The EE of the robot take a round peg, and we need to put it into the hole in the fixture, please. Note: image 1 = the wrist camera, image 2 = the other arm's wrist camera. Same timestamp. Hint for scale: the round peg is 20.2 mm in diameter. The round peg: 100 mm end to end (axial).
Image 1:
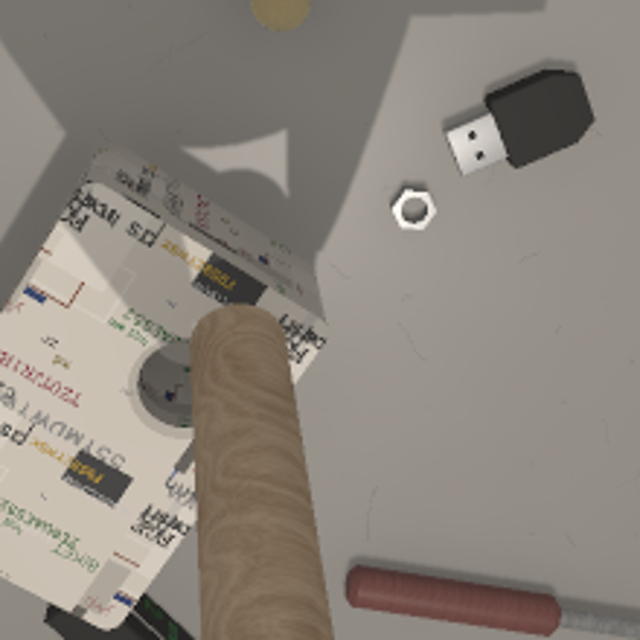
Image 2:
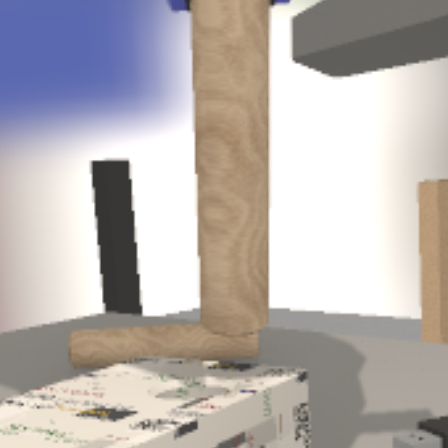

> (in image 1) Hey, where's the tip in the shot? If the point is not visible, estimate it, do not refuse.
x=237, y=340
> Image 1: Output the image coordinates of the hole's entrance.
x=183, y=389
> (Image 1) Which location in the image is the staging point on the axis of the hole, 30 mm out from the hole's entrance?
x=177, y=450
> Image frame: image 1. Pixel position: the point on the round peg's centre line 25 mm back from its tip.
x=245, y=415
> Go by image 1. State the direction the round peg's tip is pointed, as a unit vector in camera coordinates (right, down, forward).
[-0.07, -0.55, 0.83]
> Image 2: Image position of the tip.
x=234, y=324
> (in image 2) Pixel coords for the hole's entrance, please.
x=193, y=387
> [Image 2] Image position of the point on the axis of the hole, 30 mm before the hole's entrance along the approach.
x=185, y=280
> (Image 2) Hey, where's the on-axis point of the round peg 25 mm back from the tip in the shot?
x=233, y=243
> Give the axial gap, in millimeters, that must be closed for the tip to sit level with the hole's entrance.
14 mm
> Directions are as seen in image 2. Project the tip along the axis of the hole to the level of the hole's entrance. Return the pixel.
x=237, y=371
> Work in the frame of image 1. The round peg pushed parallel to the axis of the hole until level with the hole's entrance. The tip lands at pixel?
x=237, y=316
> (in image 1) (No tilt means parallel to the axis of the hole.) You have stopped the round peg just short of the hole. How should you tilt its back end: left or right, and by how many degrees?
Left, 4°
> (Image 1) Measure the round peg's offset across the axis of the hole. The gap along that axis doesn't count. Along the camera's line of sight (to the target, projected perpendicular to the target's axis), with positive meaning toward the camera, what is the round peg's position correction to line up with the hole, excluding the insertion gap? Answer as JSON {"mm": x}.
{"mm": -18}
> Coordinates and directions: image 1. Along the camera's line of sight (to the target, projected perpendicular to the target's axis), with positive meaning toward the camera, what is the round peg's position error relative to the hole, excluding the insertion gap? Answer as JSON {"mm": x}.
{"mm": 18}
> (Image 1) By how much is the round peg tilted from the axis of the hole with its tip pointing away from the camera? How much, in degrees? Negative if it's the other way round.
-13
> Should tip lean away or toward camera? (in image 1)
away
